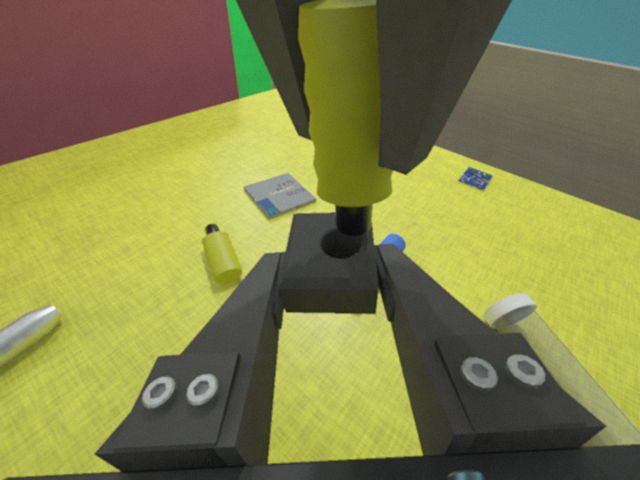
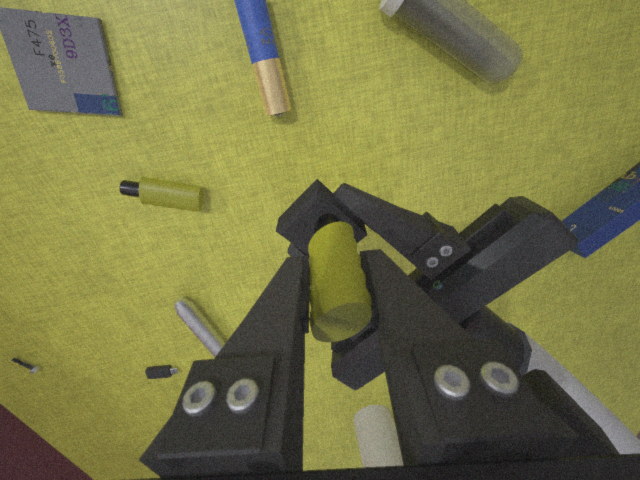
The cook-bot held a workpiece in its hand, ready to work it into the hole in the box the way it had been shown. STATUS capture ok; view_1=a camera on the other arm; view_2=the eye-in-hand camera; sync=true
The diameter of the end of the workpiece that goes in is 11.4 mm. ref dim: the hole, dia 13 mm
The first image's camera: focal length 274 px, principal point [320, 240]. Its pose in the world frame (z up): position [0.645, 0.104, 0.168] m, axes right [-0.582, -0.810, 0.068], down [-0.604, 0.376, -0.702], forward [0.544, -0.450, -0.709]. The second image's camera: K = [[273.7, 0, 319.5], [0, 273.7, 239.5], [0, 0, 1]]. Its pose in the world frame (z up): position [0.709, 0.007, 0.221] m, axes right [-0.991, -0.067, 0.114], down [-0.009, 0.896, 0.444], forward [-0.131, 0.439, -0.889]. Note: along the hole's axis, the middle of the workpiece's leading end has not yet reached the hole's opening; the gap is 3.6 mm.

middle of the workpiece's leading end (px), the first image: [353, 224]
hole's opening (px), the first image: [340, 242]
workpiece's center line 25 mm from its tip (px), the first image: [354, 152]
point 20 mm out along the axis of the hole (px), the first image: [338, 190]
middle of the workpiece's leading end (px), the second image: [328, 224]
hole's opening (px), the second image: [328, 231]
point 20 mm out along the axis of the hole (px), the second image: [330, 257]
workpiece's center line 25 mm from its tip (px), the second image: [332, 259]
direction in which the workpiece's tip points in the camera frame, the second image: [-0.04, -0.57, 0.82]
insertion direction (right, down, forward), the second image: [-0.01, -0.55, 0.83]
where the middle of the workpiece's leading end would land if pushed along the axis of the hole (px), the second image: [327, 220]
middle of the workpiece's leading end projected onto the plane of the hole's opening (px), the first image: [353, 232]

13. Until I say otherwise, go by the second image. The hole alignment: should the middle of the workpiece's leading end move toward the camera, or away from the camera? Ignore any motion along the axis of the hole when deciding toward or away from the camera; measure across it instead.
away

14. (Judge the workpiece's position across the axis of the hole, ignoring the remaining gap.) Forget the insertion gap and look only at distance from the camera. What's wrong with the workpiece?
Too close to the camera.

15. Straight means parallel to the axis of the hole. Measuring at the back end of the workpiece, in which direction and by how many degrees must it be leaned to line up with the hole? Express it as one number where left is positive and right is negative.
+1.7°

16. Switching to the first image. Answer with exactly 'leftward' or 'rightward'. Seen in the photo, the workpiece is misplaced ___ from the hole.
rightward
